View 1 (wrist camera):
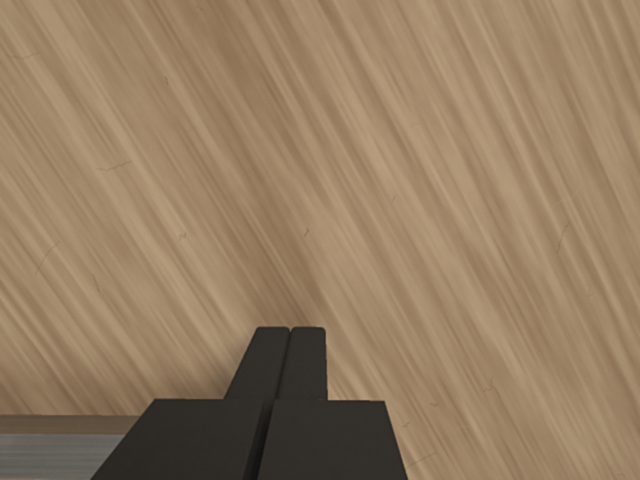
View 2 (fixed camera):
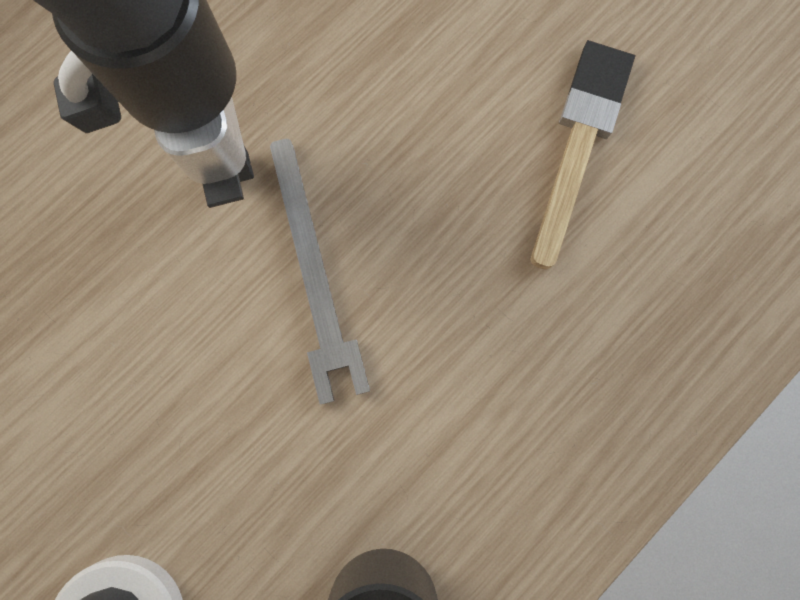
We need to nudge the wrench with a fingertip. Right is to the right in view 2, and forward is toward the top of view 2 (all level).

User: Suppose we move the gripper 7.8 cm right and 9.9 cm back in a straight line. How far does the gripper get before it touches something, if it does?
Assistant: About 4.6 cm
